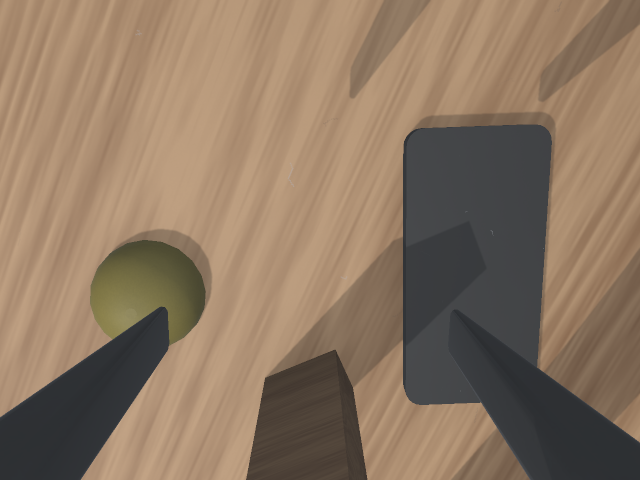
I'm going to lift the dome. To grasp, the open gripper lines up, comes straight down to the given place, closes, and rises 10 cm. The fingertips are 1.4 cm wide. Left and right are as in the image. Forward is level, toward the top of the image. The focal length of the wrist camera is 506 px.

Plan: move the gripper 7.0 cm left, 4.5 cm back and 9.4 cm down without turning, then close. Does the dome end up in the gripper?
No

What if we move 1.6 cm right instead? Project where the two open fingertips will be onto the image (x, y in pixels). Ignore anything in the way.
(221, 326) and (500, 329)

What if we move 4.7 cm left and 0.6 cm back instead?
(11, 348) and (292, 350)

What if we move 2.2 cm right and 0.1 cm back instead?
(241, 330) and (519, 333)

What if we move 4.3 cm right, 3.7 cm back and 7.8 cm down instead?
(313, 335) and (492, 337)

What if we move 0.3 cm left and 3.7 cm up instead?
(111, 389) and (478, 392)

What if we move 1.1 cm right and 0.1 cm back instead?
(206, 330) and (485, 332)

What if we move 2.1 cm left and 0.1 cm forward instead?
(96, 323) and (379, 325)

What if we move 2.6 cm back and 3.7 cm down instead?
(199, 352) and (419, 354)
